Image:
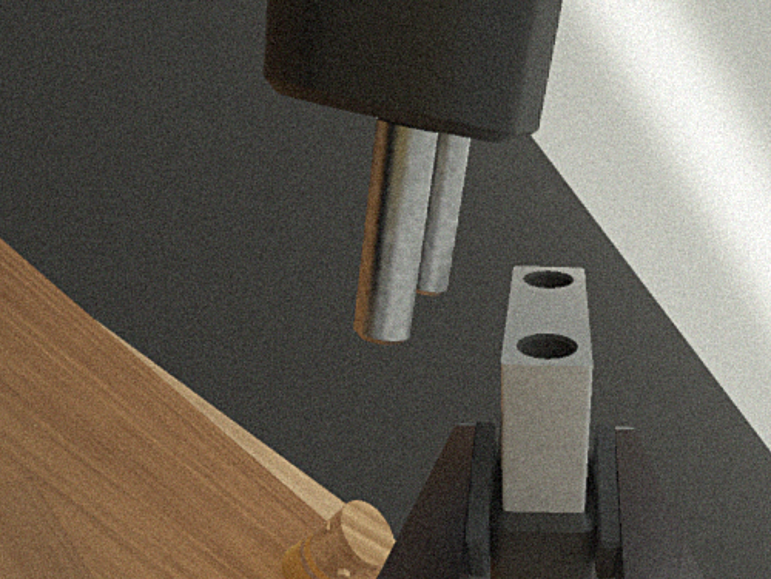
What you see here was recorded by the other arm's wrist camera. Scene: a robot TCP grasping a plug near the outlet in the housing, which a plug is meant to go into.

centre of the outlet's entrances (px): (548, 309)
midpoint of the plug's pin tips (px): (405, 311)
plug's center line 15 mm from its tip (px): (429, 135)
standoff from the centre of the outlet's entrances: 5.2 mm
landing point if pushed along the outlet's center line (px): (409, 363)
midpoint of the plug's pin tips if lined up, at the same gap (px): (549, 262)

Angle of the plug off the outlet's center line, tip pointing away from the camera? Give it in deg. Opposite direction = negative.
-8.3

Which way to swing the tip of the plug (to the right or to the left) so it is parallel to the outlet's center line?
right

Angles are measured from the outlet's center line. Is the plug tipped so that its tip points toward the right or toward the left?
Its tip points toward the left.

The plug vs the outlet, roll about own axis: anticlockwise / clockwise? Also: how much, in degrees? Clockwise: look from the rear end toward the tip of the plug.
2.8° clockwise

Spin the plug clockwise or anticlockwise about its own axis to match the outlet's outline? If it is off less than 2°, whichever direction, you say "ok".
anticlockwise

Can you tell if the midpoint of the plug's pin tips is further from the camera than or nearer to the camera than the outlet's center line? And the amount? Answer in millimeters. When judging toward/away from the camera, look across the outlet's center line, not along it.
13.1 mm nearer

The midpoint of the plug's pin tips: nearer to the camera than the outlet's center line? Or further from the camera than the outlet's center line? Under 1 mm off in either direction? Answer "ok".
nearer
